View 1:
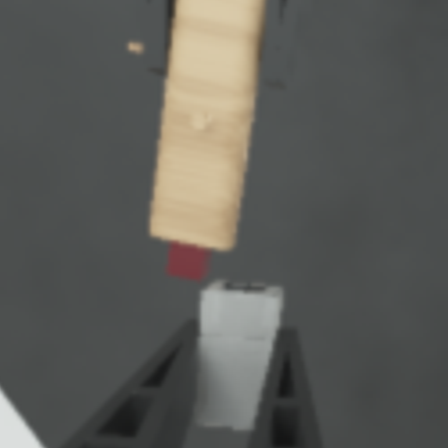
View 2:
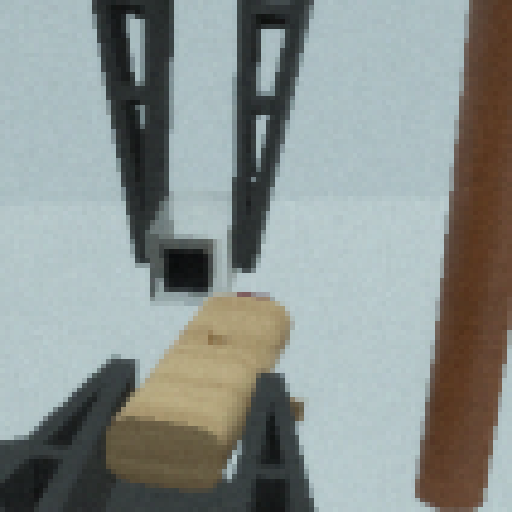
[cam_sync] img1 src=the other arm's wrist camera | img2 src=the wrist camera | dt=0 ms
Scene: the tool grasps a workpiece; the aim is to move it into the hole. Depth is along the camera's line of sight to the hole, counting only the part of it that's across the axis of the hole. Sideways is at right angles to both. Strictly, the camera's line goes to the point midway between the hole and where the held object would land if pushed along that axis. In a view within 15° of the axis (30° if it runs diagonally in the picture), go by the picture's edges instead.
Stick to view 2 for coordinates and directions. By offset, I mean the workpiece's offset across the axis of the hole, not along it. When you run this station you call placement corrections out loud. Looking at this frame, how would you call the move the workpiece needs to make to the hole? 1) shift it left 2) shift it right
1
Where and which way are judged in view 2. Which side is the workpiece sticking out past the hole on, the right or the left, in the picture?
right
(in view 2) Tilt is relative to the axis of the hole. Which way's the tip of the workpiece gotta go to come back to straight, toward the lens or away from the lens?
Toward
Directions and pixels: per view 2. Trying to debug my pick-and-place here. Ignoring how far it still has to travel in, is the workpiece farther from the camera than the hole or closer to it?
Farther
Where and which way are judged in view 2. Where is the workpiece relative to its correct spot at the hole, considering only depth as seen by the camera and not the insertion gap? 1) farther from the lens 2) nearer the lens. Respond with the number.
1
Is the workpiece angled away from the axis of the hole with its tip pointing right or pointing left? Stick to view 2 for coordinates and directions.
Right
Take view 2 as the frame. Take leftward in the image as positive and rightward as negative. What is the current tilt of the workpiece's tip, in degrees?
-6°
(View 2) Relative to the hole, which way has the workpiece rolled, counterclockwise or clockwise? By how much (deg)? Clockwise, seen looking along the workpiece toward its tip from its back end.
Hard to tell from this view: probably between 10° clockwise and 23° counterclockwise. I'd look again from closer, or from another side.
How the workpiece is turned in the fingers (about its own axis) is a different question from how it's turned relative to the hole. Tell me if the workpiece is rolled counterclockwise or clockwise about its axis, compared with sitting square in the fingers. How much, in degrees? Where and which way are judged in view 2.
Hard to tell from this view: probably between 16° clockwise and 18° counterclockwise. I'd look again from closer, or from another side.
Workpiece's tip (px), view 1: (187, 275)
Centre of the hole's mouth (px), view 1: (243, 288)
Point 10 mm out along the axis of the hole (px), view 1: (247, 231)
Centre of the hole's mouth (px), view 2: (187, 271)
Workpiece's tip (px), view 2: (254, 310)
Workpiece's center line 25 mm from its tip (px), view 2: (220, 364)
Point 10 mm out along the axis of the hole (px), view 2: (177, 294)
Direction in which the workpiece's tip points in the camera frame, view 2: [0.04, -0.41, 0.91]
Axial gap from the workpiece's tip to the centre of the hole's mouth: 0.6 mm
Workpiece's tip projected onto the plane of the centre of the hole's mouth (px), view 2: (254, 308)
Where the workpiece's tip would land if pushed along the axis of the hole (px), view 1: (187, 278)
